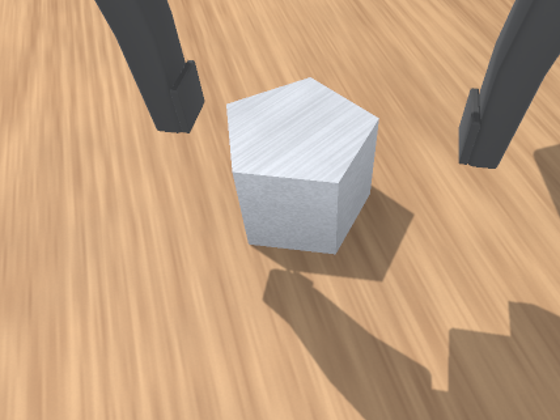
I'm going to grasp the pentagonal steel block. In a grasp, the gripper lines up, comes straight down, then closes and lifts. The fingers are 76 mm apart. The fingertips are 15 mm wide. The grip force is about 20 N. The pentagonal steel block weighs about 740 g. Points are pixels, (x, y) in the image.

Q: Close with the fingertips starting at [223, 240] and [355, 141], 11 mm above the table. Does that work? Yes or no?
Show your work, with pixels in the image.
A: Way in: clear.
The fingers overlap it by 31 mm from their tips.
Width at the pads: 54 mm
Once gripped, the pads press on it head-on.
Weight: about 740 g
Center of mass: [299, 168], 3 mm horizontally from the middle of where it's gripped
The pads can hold that.
Answer: Yes
